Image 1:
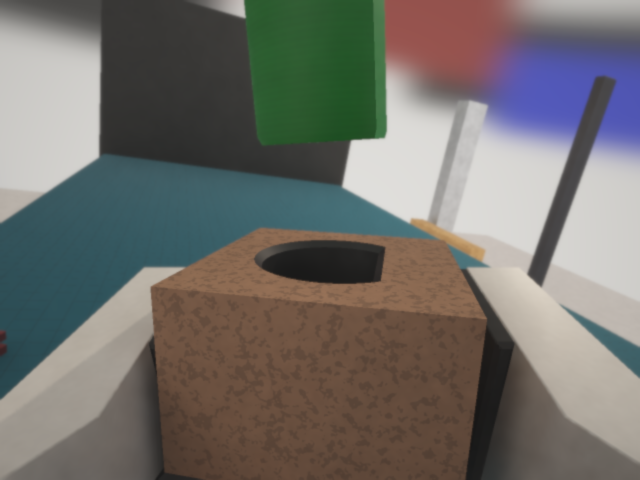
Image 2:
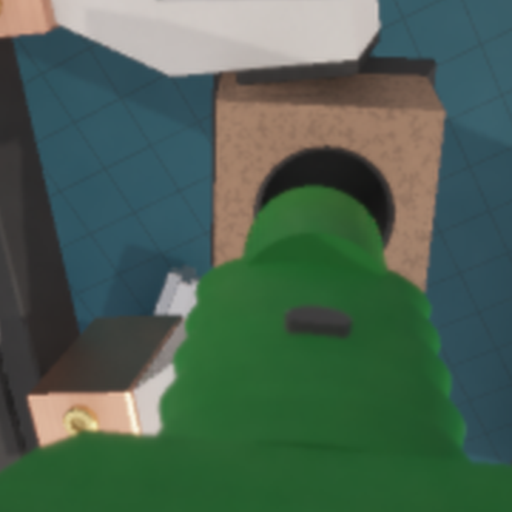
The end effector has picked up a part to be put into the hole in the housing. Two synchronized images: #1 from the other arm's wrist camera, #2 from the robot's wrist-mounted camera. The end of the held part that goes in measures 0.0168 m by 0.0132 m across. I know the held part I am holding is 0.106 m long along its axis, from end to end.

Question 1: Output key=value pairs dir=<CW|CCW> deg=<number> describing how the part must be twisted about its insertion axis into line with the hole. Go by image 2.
dir=CCW deg=2

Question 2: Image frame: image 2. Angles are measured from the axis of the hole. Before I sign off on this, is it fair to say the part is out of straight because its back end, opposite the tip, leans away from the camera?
No

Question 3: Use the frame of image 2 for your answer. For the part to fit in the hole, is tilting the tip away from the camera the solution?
No

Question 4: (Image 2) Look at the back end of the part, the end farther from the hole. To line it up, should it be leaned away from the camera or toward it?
Away

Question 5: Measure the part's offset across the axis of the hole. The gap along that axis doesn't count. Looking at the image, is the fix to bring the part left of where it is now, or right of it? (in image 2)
The fix is to bring it right.

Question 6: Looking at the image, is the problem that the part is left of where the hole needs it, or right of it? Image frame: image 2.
It's left of it.
